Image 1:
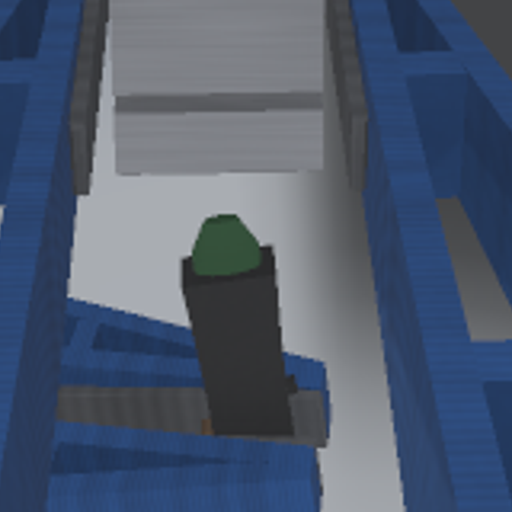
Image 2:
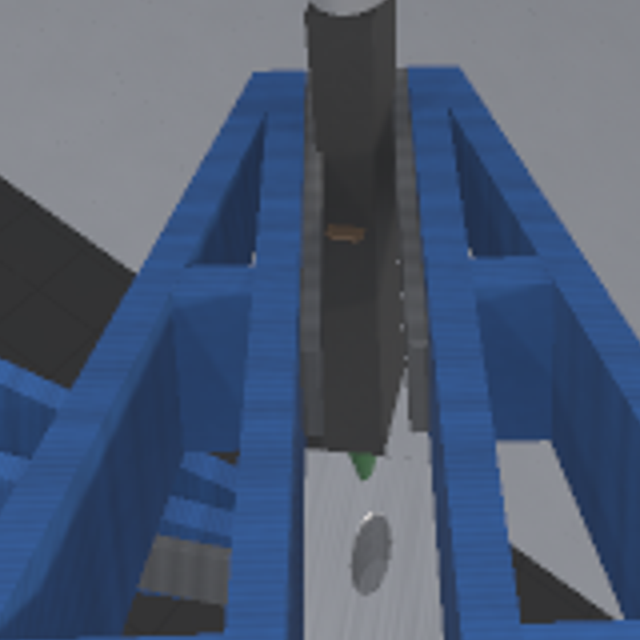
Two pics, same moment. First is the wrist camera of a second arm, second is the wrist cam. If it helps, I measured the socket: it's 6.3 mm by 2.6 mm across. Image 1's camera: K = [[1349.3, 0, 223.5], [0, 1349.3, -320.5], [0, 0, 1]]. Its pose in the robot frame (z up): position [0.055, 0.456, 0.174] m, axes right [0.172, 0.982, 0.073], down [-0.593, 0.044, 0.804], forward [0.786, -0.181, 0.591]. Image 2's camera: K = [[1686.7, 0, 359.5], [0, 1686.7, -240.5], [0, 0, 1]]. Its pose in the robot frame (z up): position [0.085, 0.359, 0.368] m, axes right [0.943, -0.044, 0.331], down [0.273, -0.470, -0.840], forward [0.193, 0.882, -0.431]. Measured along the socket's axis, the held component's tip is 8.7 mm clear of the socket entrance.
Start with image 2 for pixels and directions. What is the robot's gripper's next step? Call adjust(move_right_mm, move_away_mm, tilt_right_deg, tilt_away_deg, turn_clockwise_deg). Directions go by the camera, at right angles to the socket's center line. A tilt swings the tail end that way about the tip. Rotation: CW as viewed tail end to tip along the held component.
adjust(-0.1, 0.0, -2, -7, -2)
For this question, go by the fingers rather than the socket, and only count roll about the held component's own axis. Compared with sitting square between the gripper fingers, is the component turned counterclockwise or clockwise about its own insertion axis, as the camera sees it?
Clockwise
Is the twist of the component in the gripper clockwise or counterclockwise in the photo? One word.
clockwise
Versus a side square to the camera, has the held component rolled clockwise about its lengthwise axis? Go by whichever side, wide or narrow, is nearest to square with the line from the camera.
Yes
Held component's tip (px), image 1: [220, 218]
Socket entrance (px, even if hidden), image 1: [218, 130]
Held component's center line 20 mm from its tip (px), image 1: [250, 408]
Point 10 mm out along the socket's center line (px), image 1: [220, 232]
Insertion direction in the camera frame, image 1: [-0.01, -0.97, -0.25]
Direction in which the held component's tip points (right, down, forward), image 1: [-0.13, -0.96, -0.25]
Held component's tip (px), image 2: [366, 464]
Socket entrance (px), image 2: [371, 552]
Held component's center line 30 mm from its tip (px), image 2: [355, 72]
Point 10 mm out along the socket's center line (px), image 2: [363, 451]
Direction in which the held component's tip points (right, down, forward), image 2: [0.02, 0.94, 0.35]
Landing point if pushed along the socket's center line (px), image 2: [373, 552]
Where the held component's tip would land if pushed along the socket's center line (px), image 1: [219, 129]
